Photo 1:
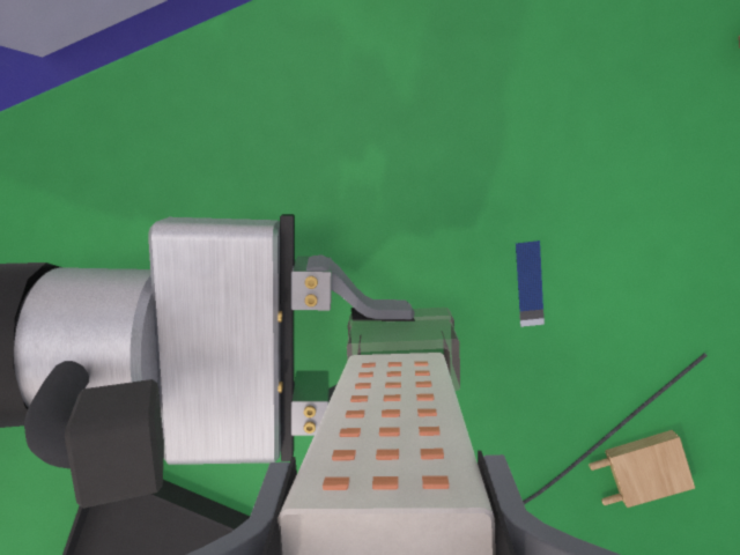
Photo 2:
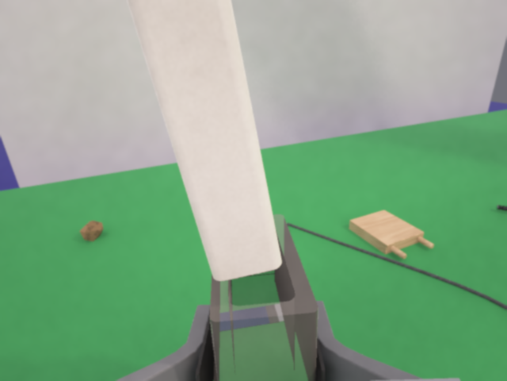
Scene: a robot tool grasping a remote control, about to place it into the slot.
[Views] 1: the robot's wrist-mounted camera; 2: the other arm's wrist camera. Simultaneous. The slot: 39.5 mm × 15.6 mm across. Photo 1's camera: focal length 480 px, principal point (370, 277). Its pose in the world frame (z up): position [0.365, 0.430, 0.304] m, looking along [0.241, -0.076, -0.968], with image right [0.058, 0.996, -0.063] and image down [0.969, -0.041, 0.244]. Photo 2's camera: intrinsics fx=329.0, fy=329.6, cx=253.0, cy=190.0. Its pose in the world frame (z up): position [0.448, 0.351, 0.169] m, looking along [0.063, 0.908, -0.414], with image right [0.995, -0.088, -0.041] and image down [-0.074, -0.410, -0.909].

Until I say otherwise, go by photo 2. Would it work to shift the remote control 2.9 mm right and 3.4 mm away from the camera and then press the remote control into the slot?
Not yet. Swing the remote control's tail end 9° right and 3° away from the camera, pivoting on its leading end. Then make that move, and push it straight in.
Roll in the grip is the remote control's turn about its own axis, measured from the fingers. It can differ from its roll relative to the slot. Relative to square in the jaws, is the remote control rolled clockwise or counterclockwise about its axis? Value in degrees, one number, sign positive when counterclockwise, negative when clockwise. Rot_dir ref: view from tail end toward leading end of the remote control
0
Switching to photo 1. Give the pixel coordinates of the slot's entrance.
(403, 367)
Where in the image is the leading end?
(396, 371)
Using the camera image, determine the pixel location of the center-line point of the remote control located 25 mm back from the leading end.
(395, 391)
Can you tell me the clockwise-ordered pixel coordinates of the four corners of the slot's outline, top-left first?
(356, 352), (449, 348), (450, 382), (358, 385)
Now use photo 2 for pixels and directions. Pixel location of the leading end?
(242, 228)
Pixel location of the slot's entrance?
(255, 254)
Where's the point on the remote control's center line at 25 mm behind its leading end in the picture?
(220, 136)
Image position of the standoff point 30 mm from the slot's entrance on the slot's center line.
(250, 151)
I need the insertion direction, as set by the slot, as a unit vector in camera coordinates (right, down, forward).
[0.04, 0.92, 0.38]
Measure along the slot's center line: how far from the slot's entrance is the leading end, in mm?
10.3 mm
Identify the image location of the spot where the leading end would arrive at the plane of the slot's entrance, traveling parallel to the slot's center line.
(245, 262)
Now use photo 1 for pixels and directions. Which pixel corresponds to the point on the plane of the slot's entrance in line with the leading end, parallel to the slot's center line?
(395, 360)
